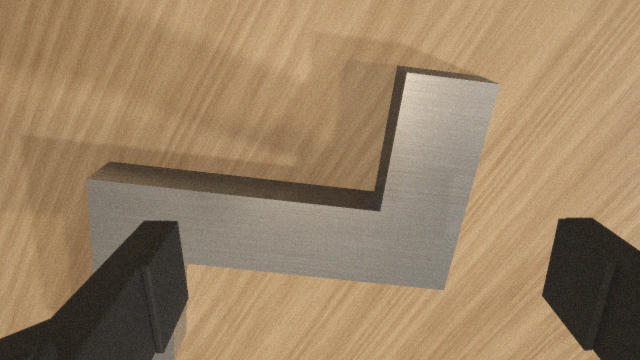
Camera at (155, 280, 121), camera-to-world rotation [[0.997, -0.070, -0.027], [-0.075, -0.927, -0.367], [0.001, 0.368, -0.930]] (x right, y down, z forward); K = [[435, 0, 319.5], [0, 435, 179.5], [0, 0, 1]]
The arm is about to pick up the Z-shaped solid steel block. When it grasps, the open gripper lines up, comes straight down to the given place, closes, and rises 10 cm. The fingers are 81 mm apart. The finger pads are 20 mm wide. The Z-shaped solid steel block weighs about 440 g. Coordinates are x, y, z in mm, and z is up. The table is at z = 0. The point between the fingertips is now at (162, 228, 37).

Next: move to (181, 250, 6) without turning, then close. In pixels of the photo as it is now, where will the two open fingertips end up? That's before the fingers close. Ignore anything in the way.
(271, 123) and (573, 121)

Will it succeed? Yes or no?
Yes
